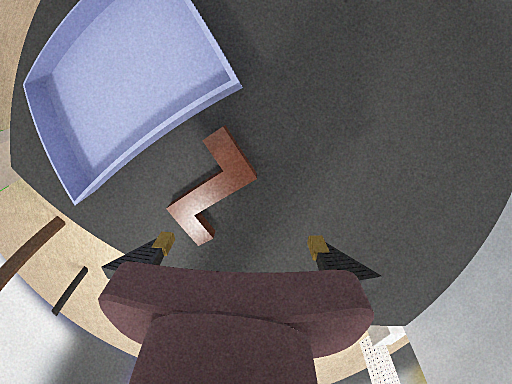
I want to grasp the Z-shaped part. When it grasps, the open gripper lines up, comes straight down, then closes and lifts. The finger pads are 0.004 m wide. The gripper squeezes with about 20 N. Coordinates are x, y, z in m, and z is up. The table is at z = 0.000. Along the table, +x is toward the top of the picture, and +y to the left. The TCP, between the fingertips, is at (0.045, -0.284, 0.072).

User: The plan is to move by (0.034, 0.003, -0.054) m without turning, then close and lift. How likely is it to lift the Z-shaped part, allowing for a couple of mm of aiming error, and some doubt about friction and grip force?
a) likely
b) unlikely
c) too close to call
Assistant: b

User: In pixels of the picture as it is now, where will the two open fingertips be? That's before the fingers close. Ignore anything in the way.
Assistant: (186, 169) and (294, 170)

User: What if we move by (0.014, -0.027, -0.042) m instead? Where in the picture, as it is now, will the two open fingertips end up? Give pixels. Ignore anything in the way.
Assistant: (217, 194) and (328, 196)

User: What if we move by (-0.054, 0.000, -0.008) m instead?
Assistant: (191, 277) and (296, 280)
